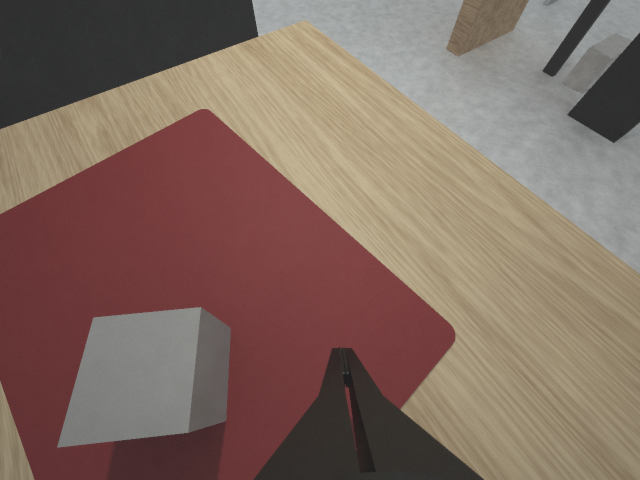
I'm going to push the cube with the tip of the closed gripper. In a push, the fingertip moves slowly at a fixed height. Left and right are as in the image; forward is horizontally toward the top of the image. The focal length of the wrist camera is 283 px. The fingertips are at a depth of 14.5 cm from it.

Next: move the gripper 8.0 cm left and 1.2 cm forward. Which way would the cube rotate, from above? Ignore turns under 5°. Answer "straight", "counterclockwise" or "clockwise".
counterclockwise
